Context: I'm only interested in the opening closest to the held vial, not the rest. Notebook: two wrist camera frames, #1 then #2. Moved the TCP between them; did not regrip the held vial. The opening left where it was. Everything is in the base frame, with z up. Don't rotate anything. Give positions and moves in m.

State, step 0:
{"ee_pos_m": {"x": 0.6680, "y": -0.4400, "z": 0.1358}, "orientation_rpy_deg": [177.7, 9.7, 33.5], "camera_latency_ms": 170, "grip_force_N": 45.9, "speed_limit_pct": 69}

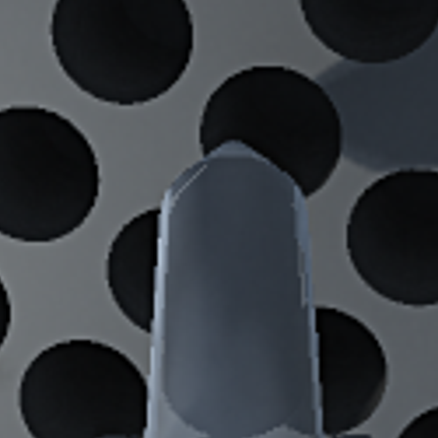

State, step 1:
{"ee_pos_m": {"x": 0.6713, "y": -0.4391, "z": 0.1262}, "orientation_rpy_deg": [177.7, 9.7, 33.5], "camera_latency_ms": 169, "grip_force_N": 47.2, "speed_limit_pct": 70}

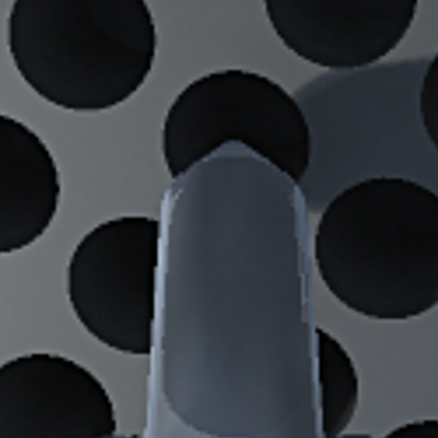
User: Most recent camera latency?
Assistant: 169 ms
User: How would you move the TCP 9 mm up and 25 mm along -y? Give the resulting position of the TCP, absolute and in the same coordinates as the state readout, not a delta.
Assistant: {"x": 0.6713, "y": -0.4641, "z": 0.1352}
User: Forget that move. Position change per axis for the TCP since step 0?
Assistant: {"x": 0.0033, "y": 0.0009, "z": -0.0096}
